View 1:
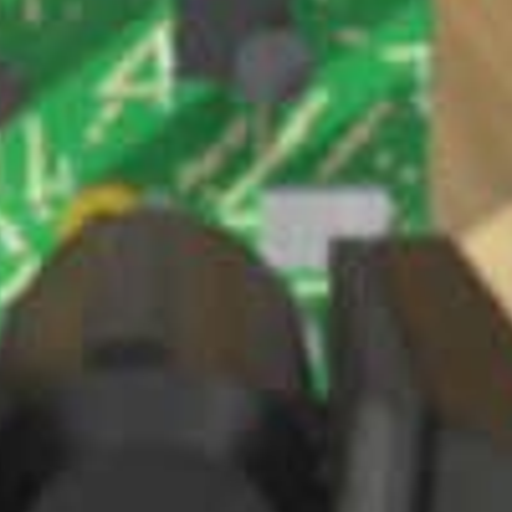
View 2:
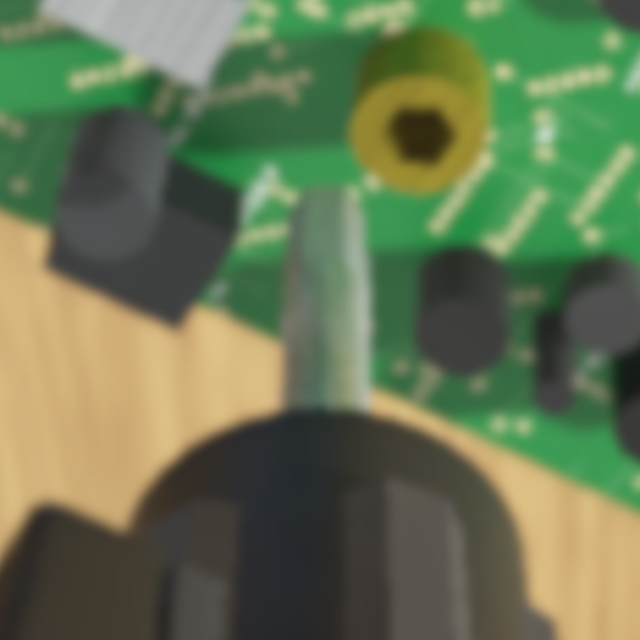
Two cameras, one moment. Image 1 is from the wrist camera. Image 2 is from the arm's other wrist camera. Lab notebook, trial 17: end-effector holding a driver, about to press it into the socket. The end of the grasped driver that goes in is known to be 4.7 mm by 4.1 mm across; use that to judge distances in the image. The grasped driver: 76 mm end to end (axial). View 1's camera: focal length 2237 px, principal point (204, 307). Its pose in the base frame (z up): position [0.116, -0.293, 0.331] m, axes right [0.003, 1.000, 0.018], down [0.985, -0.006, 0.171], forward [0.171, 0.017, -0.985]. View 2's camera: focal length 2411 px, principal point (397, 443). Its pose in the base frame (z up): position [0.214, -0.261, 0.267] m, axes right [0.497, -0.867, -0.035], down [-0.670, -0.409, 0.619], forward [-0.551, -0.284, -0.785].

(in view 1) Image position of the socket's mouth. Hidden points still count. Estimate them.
(105, 234)

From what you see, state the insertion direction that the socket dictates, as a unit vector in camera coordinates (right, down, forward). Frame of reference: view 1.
[-0.02, -0.17, 0.99]

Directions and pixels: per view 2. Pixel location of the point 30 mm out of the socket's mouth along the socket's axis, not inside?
(403, 422)

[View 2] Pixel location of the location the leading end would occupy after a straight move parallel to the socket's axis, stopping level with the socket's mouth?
(333, 140)

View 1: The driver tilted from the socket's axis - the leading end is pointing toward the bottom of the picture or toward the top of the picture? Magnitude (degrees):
6° up

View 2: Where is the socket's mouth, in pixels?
(418, 135)

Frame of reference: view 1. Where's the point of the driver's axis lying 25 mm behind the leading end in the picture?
(154, 294)

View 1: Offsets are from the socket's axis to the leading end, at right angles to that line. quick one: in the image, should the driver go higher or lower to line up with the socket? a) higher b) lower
b

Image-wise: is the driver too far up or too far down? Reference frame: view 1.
Too far up

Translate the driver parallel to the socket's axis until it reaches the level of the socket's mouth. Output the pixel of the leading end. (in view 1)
(156, 199)

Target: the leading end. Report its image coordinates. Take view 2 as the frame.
(325, 215)

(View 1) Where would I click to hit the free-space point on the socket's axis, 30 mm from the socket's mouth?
(95, 289)

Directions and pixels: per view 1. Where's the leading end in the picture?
(155, 212)

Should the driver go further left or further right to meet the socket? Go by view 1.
left

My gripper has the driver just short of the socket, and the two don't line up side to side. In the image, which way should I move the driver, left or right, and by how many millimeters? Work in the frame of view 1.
Left, 4.5 mm

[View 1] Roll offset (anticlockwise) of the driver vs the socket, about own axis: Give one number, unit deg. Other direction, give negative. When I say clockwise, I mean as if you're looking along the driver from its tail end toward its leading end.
-1

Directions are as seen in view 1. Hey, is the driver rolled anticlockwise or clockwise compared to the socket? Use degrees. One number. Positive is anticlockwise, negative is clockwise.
-1

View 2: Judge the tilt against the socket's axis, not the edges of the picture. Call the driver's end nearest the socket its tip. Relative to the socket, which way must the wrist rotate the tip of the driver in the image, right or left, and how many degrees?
Right, 3 degrees

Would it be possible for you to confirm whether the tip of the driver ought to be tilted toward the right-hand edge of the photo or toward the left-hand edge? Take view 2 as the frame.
It ought to be tilted toward the right-hand edge.
